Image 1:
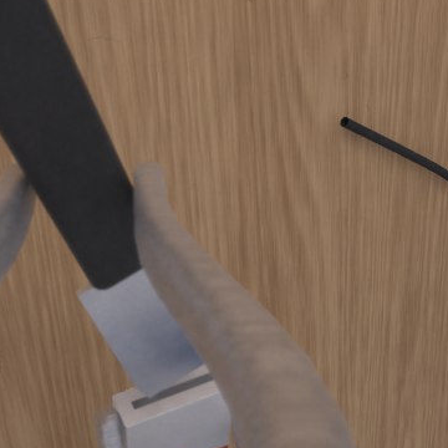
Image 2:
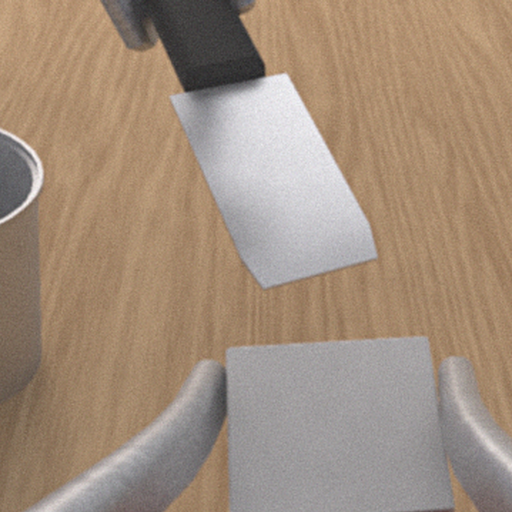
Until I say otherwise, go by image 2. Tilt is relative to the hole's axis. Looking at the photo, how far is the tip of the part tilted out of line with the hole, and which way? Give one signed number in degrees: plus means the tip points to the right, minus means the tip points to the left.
17°
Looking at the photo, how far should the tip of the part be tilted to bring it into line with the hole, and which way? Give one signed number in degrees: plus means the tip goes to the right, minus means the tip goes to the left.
-17°
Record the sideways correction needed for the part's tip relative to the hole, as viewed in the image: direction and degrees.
Left, 17°
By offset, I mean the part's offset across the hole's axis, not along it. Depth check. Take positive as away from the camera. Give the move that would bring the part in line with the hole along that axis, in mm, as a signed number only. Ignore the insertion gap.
+5.8
